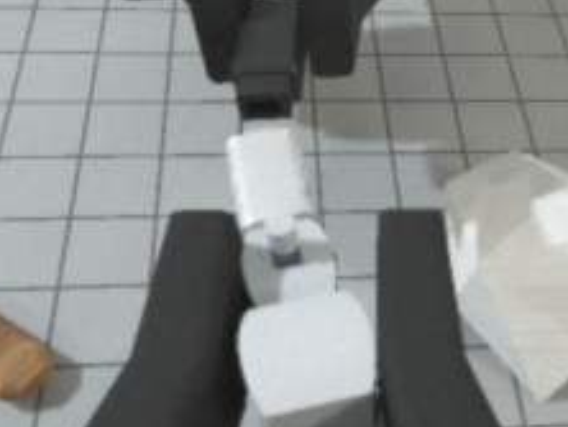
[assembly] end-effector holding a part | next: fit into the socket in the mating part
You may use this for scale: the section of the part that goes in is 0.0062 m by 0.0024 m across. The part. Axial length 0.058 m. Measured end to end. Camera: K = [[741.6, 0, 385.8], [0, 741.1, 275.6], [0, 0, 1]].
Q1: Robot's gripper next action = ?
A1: Tilt the part's tail end 13.2° to the left, pivoting on its tip. Then slide it straight in.

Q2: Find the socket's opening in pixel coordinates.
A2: [264, 107]

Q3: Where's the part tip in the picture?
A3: [259, 133]

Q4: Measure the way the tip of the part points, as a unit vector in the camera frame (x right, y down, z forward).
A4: [-0.24, -0.75, 0.61]

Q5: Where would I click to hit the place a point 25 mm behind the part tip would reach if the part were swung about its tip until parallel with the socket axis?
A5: [243, 235]

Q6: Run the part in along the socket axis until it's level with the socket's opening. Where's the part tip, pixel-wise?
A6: [263, 106]

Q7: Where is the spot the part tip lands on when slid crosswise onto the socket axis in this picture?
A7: [259, 133]
